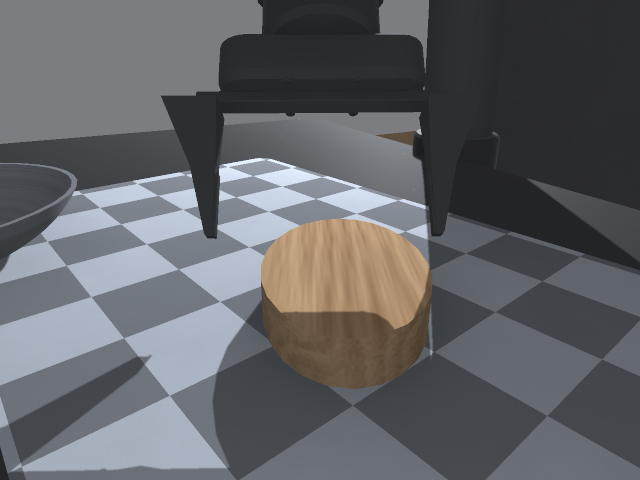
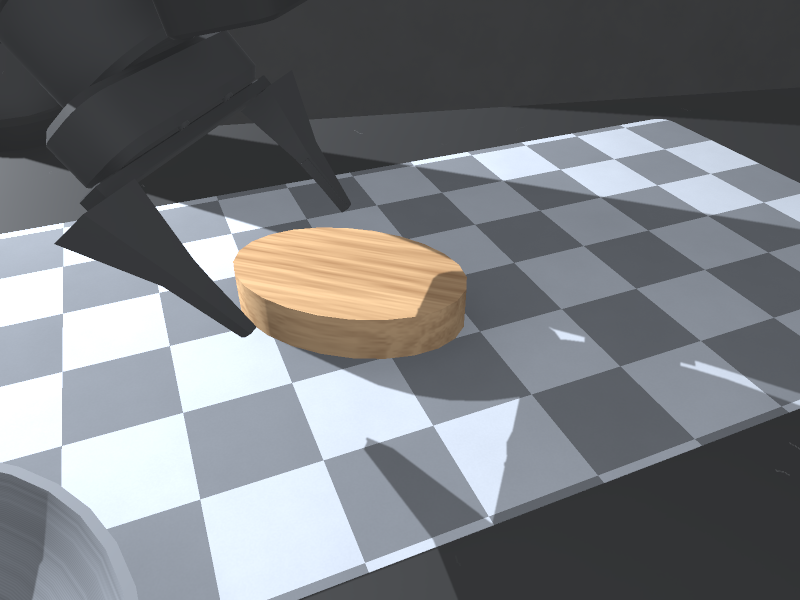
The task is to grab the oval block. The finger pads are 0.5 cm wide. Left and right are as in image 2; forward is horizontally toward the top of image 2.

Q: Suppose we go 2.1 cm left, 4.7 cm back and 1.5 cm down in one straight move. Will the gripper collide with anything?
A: Yes
